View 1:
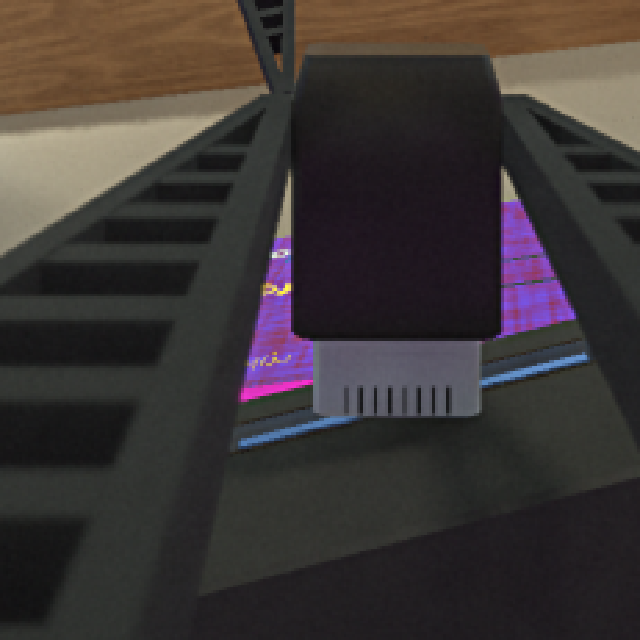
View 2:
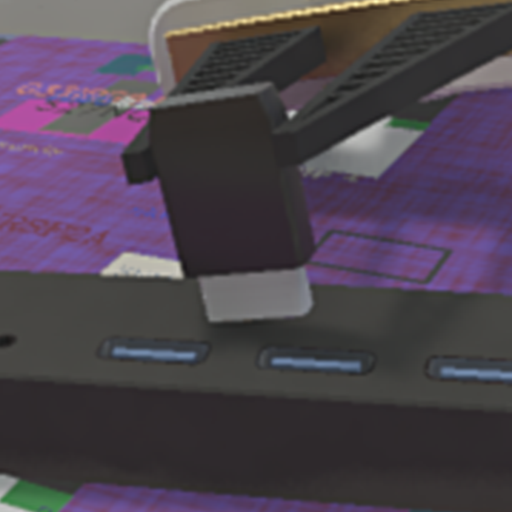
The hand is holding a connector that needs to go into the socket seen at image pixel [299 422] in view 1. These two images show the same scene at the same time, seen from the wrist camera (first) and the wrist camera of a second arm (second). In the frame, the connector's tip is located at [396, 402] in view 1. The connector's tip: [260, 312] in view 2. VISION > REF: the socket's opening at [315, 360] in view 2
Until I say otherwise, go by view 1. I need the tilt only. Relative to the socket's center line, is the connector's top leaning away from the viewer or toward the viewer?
Toward
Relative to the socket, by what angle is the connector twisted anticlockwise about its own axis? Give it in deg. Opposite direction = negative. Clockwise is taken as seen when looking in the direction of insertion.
-6
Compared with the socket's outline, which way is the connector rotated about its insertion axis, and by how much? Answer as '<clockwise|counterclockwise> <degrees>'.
clockwise 6
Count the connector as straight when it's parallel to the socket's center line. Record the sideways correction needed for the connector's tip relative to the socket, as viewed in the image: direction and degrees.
Right, 10°
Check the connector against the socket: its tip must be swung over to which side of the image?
Right
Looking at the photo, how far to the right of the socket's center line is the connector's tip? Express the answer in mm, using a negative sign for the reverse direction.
14
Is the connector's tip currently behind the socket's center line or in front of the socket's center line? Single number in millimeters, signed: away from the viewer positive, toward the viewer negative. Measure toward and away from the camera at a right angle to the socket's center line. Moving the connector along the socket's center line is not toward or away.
-11
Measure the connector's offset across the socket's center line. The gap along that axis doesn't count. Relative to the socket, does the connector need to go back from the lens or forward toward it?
Back from the lens, 11 mm.
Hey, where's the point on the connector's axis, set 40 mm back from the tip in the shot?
[396, 107]
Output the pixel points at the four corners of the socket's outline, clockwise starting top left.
[221, 430], [374, 391], [380, 414], [219, 455]
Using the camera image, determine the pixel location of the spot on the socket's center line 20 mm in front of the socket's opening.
[274, 281]
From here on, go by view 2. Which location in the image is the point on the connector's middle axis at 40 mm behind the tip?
[218, 132]
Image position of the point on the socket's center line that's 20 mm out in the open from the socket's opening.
[310, 274]
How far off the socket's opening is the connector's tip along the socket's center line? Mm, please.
4 mm
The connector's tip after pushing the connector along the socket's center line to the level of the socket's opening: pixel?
[261, 329]
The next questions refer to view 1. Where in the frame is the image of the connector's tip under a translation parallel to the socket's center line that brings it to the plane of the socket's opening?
[402, 433]
